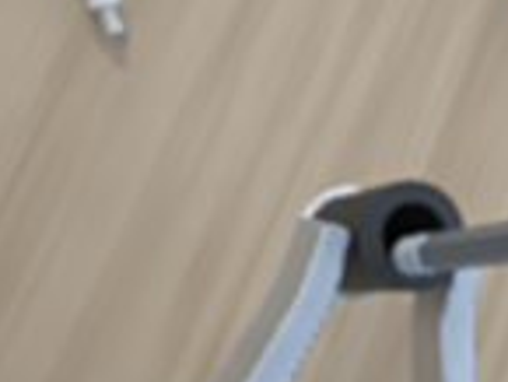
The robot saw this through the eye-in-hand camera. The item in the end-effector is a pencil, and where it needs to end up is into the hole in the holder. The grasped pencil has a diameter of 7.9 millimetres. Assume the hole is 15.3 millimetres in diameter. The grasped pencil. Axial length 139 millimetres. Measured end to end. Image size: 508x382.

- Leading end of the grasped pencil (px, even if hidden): [410, 256]
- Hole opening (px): [414, 235]
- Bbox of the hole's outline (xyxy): [381, 200, 446, 270]
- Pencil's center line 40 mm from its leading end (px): [484, 246]
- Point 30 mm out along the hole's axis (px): [472, 228]
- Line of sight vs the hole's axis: 22°
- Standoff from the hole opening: 1.4 mm
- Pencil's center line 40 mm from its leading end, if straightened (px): [491, 249]
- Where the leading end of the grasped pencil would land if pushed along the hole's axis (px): [408, 256]
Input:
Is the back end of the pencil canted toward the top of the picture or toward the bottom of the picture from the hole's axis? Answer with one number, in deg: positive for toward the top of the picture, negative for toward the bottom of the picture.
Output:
1
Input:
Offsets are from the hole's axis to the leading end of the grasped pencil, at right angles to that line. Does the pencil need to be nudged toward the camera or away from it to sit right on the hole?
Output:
Away from it
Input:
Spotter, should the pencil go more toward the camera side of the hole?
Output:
No
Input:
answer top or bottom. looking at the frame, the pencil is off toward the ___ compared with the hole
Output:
bottom
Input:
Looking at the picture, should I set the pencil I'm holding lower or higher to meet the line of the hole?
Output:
higher
